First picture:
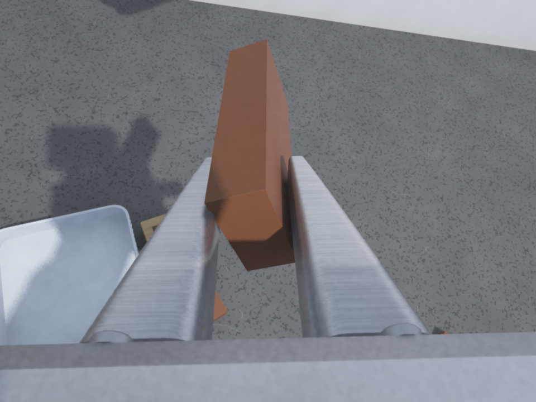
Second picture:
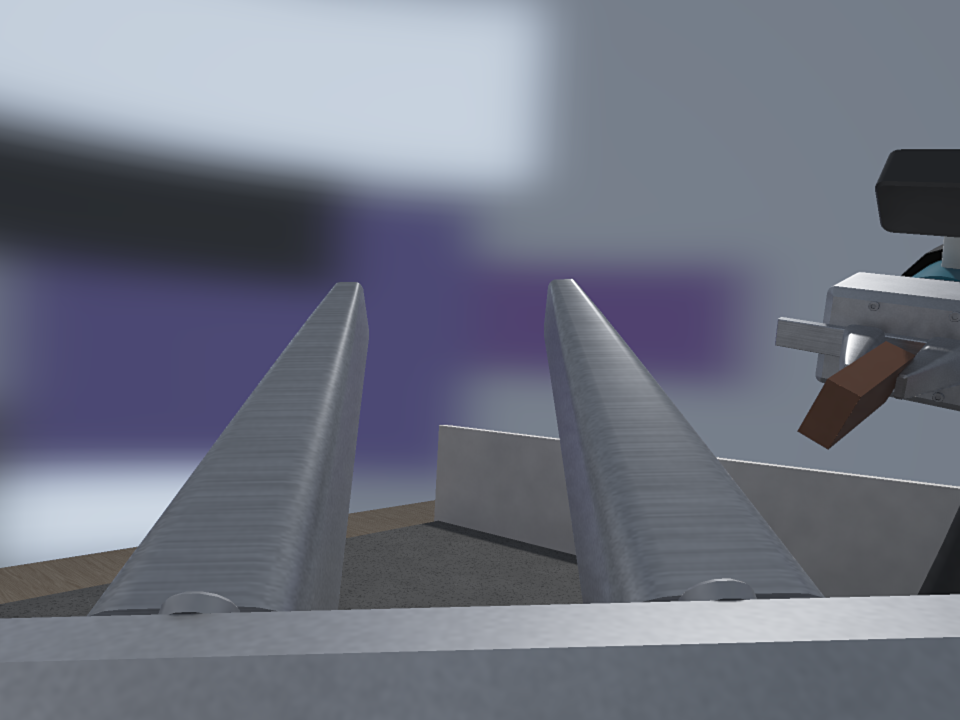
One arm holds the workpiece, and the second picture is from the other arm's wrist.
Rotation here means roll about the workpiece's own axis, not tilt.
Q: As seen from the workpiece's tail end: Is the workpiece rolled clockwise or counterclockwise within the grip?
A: Counterclockwise

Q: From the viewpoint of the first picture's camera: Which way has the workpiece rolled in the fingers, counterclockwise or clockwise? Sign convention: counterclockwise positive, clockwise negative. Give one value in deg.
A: 18
